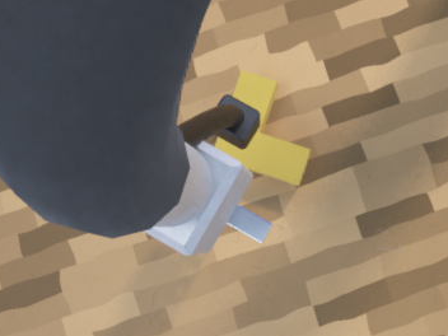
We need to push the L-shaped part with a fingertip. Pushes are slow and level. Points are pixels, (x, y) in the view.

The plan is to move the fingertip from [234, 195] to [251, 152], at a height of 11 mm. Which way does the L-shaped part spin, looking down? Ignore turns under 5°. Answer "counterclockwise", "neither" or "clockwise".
neither
